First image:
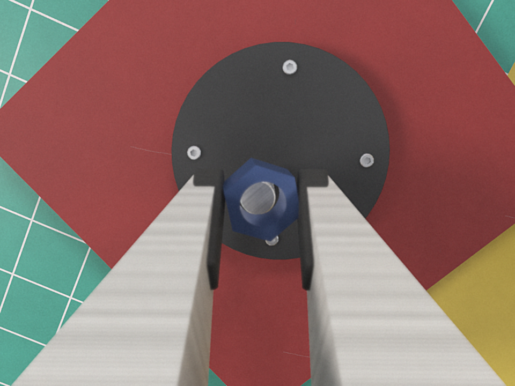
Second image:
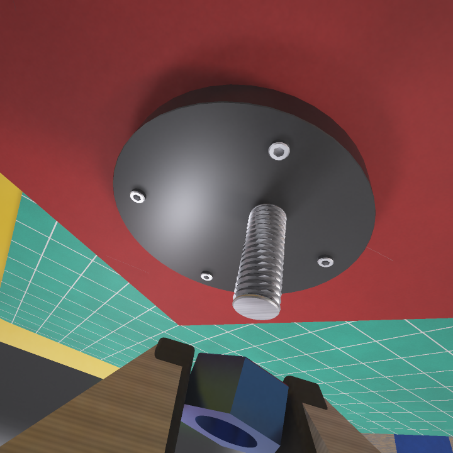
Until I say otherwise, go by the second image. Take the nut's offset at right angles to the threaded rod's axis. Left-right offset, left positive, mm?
1.1 mm
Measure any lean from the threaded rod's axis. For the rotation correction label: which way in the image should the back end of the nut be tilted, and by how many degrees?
Right, 7°
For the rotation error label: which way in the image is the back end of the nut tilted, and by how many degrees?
Left, 7°
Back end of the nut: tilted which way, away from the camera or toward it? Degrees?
Toward the camera, 7°
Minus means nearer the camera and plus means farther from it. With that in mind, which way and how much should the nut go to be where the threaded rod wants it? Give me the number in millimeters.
-3.5 mm
